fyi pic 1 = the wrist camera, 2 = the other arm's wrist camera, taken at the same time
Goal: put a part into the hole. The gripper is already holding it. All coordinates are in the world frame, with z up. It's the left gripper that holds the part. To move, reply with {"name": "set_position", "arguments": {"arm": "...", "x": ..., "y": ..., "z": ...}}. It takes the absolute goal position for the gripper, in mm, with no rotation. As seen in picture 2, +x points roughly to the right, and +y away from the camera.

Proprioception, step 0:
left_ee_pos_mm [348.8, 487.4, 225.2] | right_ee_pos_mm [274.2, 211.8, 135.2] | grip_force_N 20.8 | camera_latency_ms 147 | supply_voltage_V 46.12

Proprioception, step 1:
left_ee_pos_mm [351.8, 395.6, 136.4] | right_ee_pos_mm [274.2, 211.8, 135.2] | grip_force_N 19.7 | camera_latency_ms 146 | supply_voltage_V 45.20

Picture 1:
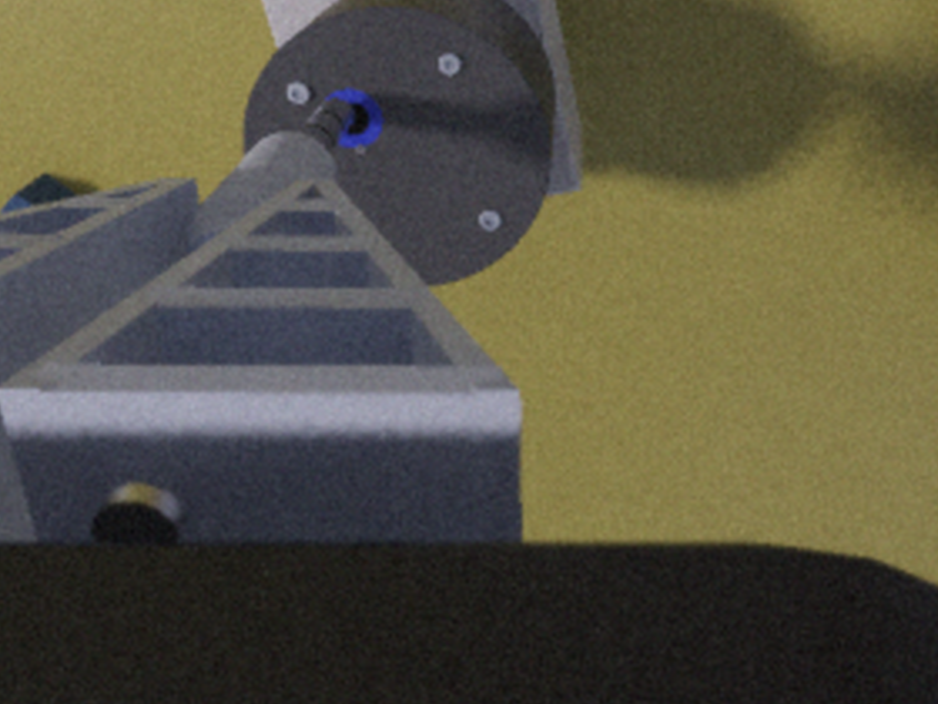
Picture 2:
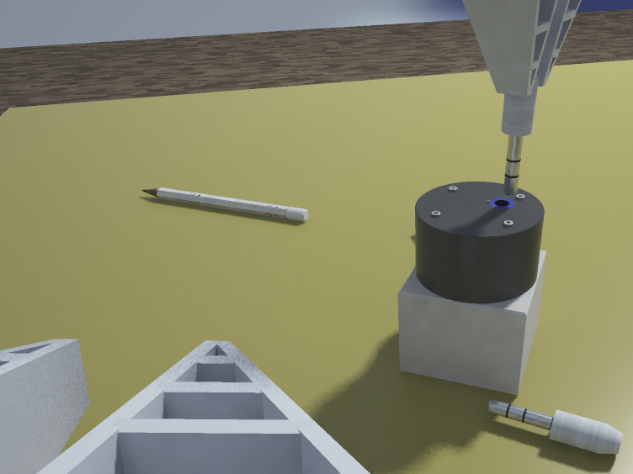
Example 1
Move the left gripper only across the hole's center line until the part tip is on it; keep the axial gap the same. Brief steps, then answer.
Now at [351.8, 395.6, 136.4]
Move by [-3.3, 0.4, 0.0]
x: 351.8 - 3.3 = 348.5
y: 395.6 + 0.4 = 396.0
z: 136.4 + 0.0 = 136.4
=> {"name": "set_position", "arguments": {"arm": "left", "x": 348.5, "y": 396.0, "z": 136.4}}

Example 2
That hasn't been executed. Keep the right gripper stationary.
{"name": "set_position", "arguments": {"arm": "right", "x": 274.2, "y": 211.8, "z": 135.2}}
